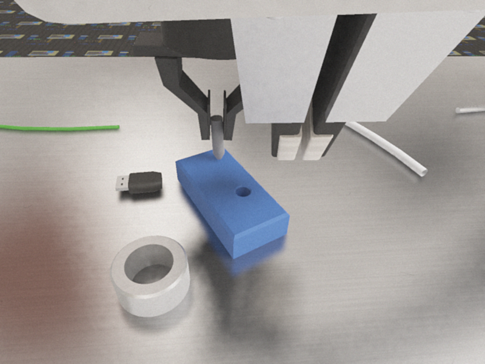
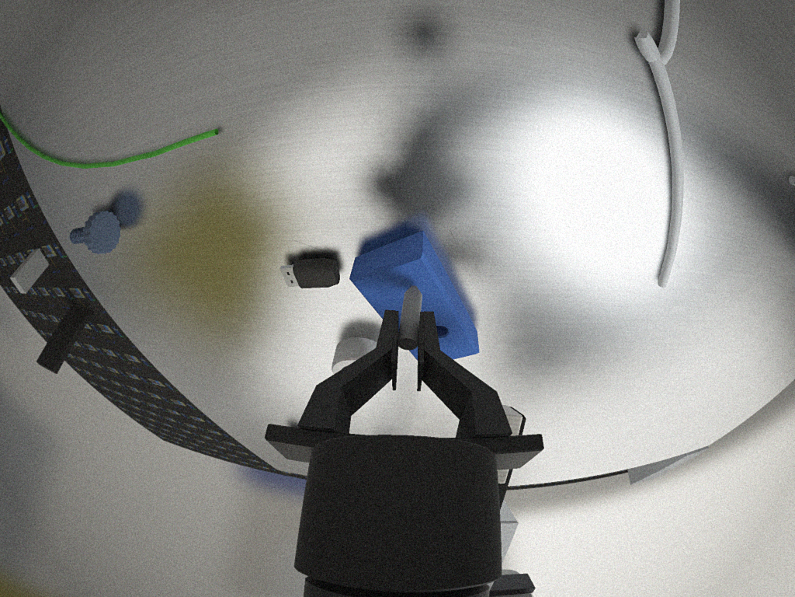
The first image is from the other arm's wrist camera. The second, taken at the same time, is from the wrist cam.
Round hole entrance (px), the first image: (243, 190)
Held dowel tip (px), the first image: (219, 158)
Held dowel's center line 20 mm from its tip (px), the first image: (217, 134)
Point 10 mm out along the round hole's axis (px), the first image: (243, 179)
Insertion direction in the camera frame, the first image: [-0.03, 0.77, 0.64]
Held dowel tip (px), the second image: (414, 288)
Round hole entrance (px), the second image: (439, 332)
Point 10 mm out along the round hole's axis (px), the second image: (439, 346)
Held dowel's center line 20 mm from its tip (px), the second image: (410, 320)
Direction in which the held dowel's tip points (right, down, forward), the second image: [0.12, -0.72, 0.68]
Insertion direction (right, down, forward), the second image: [0.08, -0.72, 0.69]
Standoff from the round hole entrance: 1 mm
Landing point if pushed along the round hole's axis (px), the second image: (414, 286)
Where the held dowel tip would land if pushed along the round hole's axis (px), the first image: (219, 159)

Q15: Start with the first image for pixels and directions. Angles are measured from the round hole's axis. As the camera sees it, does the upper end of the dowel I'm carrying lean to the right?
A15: No

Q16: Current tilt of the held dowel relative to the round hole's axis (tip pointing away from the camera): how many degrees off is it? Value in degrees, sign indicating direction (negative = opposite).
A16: 1

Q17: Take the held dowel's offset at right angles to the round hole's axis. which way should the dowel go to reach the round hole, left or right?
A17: right

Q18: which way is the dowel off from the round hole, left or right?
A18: left

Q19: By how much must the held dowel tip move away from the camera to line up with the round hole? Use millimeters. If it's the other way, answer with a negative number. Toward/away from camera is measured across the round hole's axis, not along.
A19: -34

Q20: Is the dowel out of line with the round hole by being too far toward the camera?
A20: No
